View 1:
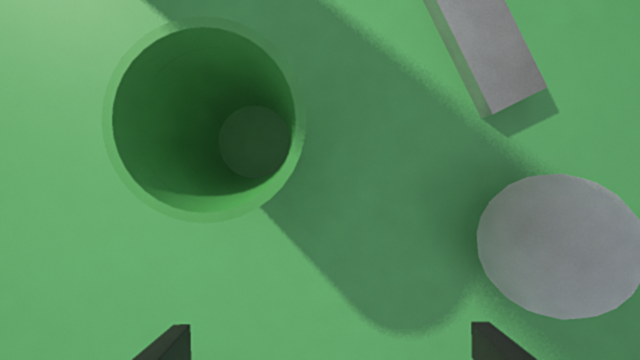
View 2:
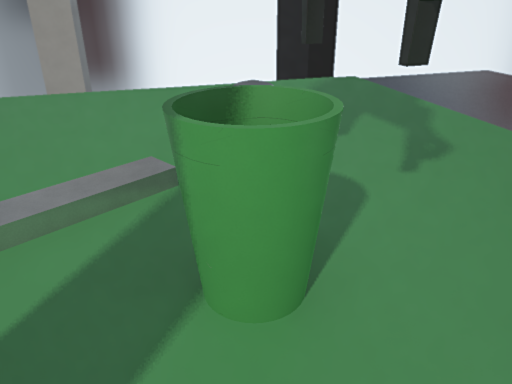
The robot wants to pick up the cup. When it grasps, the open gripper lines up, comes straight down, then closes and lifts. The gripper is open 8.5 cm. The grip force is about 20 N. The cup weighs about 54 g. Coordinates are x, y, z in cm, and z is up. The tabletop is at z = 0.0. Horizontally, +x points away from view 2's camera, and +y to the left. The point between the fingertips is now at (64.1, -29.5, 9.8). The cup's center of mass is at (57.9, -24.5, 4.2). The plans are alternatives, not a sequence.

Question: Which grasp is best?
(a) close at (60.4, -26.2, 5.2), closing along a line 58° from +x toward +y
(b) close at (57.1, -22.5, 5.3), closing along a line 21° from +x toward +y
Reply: (b)
